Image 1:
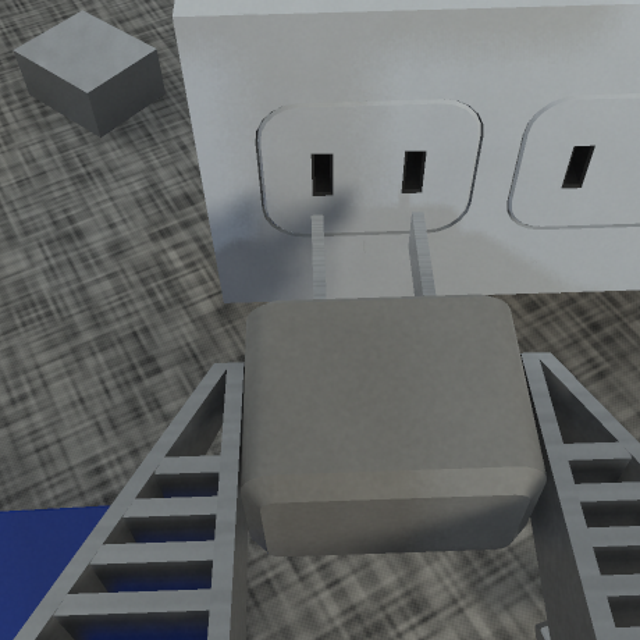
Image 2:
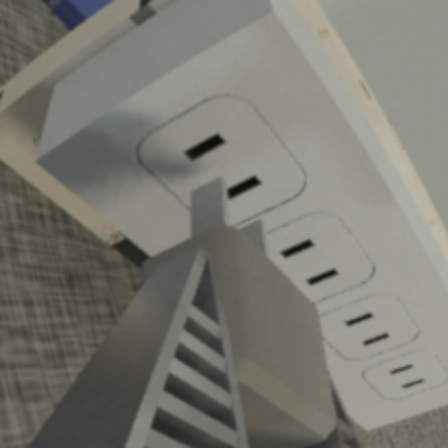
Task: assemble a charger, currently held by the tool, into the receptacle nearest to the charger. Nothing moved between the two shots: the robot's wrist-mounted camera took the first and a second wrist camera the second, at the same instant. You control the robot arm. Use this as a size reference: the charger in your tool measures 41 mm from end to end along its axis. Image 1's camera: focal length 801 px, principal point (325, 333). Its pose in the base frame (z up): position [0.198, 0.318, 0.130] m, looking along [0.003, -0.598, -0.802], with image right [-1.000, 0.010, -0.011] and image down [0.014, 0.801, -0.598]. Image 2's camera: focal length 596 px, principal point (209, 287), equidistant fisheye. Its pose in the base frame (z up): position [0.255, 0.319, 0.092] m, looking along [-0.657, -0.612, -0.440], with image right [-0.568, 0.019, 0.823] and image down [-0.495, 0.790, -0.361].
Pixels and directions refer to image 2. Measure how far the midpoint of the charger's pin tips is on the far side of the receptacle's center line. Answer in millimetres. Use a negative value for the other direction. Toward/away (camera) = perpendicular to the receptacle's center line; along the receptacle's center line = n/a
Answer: -1.3
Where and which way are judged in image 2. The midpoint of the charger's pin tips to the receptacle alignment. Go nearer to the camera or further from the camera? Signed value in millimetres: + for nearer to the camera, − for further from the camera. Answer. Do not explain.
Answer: -1.3
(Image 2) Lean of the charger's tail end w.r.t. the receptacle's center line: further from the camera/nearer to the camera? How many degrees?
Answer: 0°
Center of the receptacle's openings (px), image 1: (368, 174)
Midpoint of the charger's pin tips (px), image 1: (366, 229)
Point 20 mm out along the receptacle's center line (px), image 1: (378, 283)
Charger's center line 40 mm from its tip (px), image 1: (391, 519)
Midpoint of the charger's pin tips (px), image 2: (228, 206)
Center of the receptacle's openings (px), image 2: (224, 168)
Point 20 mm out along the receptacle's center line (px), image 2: (229, 248)
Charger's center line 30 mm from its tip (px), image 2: (239, 356)
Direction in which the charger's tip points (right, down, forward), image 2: [-0.03, -0.80, 0.60]
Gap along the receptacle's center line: 11.5 mm
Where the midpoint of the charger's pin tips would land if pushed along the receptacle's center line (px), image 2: (225, 162)
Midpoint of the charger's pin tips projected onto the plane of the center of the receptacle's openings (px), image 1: (361, 168)
